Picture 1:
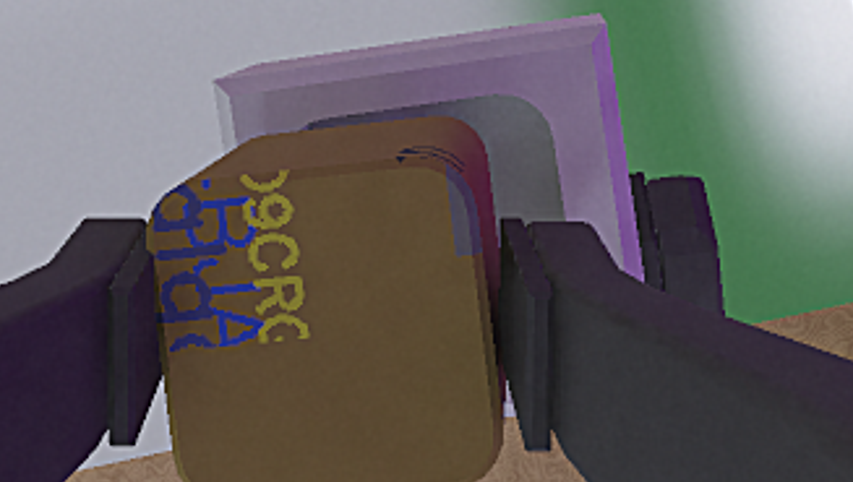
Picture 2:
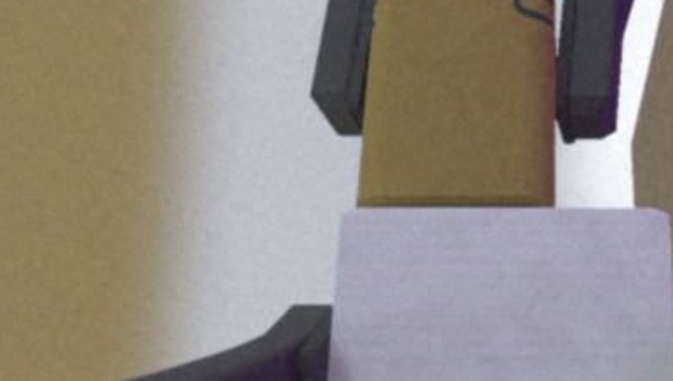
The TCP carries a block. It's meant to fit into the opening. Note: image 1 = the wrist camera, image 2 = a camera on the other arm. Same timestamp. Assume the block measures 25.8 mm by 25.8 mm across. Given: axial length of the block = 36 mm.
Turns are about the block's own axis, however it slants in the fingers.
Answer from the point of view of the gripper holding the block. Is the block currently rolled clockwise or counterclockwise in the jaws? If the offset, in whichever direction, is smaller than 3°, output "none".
counterclockwise

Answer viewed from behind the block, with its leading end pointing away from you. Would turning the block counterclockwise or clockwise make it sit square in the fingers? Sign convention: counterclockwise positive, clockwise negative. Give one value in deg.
-7

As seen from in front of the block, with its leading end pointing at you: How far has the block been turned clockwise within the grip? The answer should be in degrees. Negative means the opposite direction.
7
